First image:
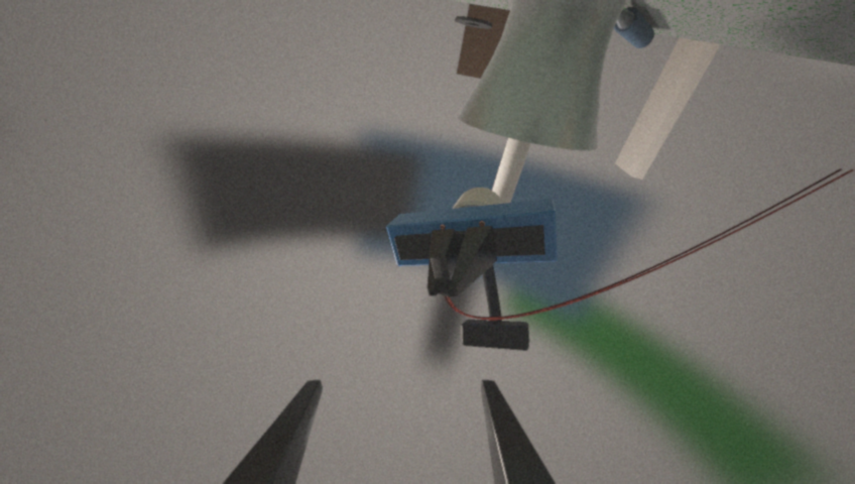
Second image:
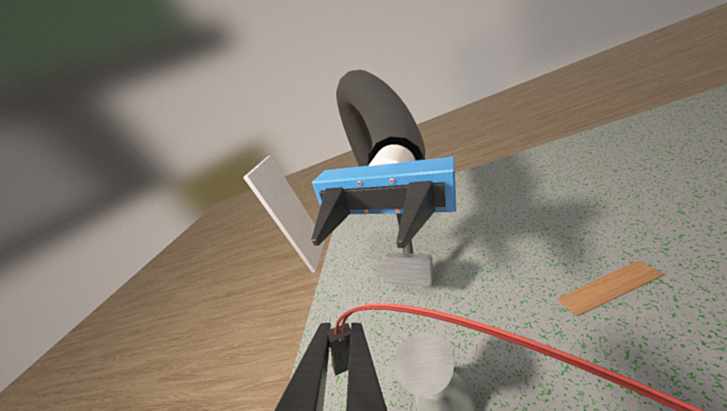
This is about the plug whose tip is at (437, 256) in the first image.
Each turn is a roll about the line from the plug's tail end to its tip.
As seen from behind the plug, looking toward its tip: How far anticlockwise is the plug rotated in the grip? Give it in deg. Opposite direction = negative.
24
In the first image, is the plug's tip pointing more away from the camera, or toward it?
toward
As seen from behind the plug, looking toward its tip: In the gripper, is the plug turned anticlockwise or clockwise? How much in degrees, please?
24° anticlockwise
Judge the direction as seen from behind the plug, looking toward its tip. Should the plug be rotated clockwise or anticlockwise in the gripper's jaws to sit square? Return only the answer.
clockwise
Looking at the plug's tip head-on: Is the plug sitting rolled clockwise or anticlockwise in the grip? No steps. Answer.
clockwise
